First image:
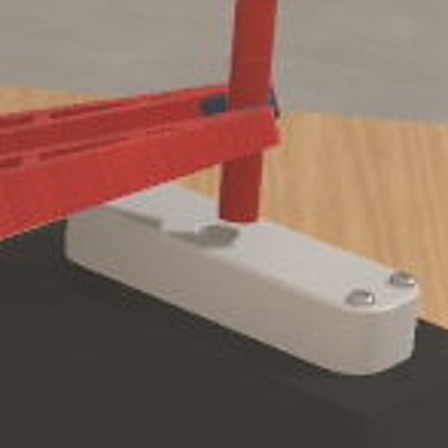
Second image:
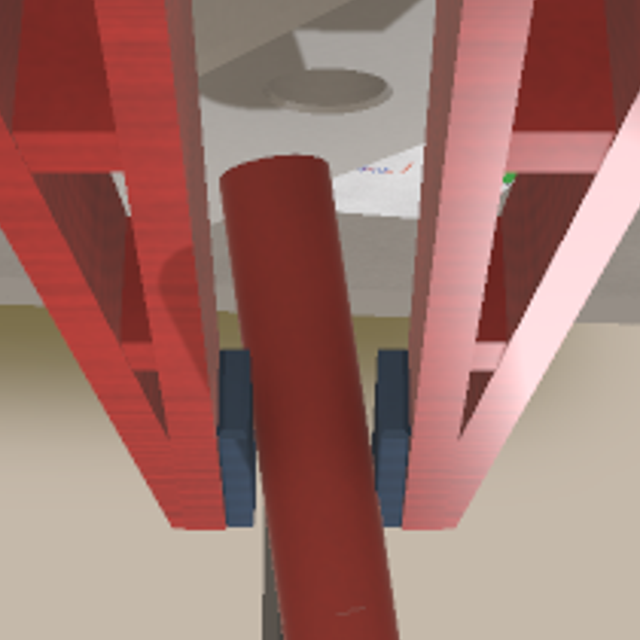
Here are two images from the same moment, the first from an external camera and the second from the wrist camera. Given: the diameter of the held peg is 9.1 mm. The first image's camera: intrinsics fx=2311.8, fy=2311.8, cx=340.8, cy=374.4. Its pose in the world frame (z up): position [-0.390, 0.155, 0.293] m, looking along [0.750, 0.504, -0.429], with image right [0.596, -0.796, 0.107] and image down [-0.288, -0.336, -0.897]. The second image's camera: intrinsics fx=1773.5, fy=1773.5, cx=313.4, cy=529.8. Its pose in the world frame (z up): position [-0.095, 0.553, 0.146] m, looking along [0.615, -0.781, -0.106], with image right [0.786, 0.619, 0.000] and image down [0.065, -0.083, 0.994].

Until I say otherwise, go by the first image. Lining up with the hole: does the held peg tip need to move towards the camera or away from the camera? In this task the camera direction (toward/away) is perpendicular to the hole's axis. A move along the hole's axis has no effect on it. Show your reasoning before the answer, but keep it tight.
The first image: tip at (237,218), hole at (217,231)
The second image: tip at (274,174), hole at (327,92)
Let g be the gap along the axis, d the offset away from the first image's camera, and s the offset to the right in the first image
s ≈ 4.3 mm
In the first image it looks 3.3 mm out along the axis: 0.93 g + 0.38 d = 3.3
In the second image it looks -4.3 mm across the axis (right is positive): 1.0 d - 0.02 s = -4.3
Solving: g = 5.3 mm, d = -4.2 mm
=> Away
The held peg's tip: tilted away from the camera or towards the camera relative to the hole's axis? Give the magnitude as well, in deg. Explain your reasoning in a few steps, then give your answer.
Tip at (237,218)
30 mm back along its center line: (249,83)
If it were straight, that would be at (249,89)
The difference has a component of 6.3 px away from the camera
At about 1.49 px/mm, that's 6.3 / 1.49 = 4.2 mm
Its rear end leans asin(4.2 / 30) = 8° that way, so its tip points towards the camera
=> Towards, 8°
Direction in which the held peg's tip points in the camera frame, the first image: [-0.10, 0.95, 0.30]
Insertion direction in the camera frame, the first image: [-0.11, 0.90, 0.43]
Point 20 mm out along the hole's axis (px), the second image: (327,341)
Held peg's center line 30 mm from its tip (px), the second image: (327,539)
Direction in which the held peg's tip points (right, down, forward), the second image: [-0.14, -0.98, 0.11]
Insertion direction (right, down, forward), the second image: [0.00, -0.99, 0.11]
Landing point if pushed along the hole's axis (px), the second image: (274,110)
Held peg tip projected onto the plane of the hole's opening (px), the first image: (235,240)
